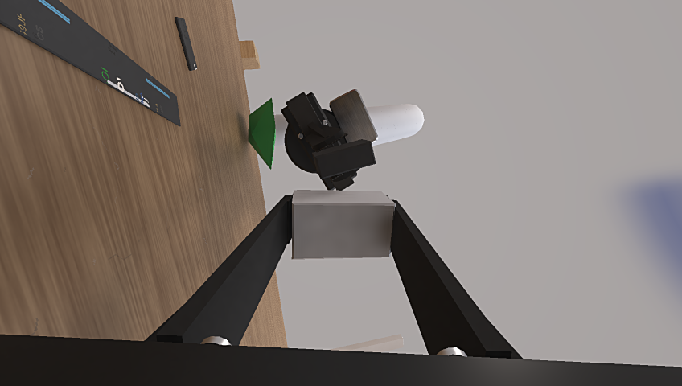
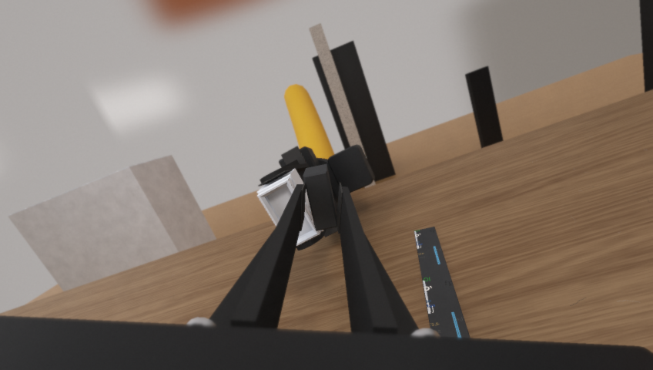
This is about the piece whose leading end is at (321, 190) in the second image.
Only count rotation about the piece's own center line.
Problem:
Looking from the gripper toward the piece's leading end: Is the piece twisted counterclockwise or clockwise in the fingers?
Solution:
counterclockwise
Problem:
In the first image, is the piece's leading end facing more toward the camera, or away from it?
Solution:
toward
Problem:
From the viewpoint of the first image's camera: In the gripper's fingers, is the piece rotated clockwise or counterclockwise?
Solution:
clockwise
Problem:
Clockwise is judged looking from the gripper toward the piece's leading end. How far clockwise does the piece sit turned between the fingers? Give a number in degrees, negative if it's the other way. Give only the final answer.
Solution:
-15
